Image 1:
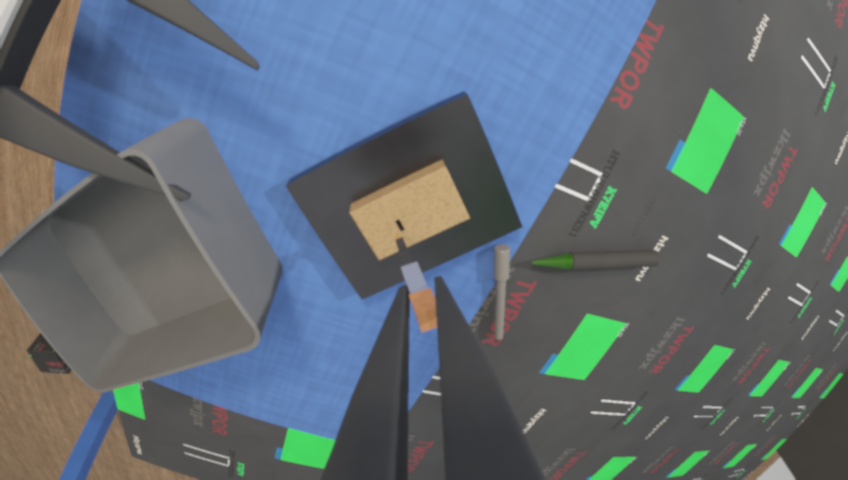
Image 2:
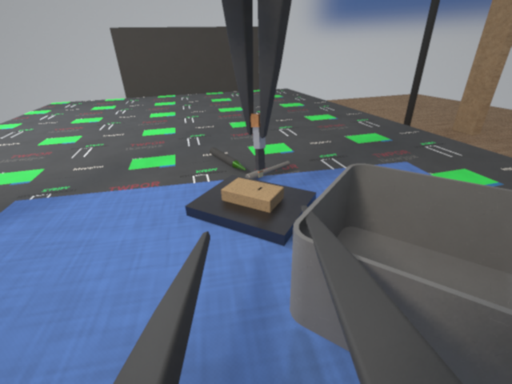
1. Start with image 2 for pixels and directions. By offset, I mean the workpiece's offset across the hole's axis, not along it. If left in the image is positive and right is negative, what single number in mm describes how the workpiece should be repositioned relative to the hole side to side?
+1.0 mm
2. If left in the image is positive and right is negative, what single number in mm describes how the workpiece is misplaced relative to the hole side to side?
-1.0 mm
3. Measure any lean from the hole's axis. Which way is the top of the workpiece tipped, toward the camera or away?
away
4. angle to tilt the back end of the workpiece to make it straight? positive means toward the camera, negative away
+10.8°
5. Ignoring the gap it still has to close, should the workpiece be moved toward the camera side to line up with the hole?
No
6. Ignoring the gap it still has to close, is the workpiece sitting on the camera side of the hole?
Yes
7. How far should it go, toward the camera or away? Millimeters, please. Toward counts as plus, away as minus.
-1.2 mm
